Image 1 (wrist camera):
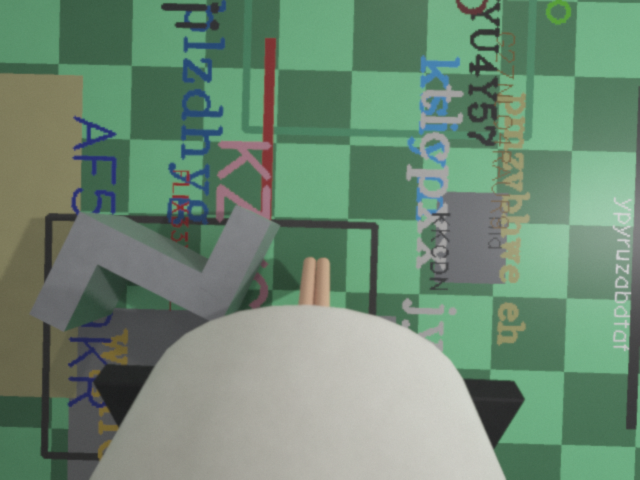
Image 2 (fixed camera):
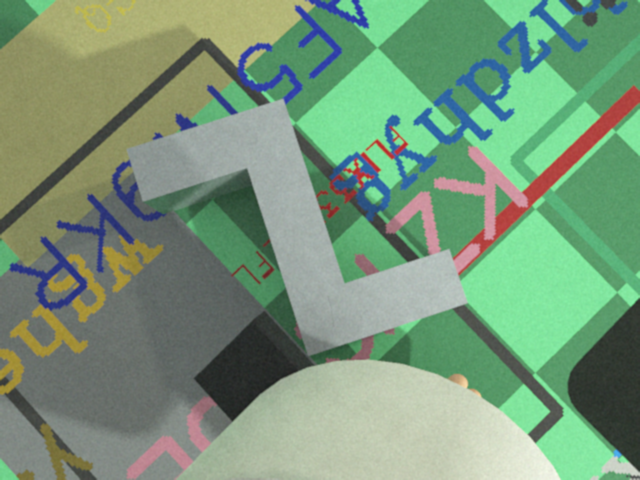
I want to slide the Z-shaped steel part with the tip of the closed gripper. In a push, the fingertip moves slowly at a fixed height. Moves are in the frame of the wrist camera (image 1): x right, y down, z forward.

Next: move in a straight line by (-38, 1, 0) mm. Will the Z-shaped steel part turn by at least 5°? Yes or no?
No

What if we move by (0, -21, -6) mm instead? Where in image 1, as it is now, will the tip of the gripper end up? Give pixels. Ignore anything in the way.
(316, 226)

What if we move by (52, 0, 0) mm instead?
(430, 273)
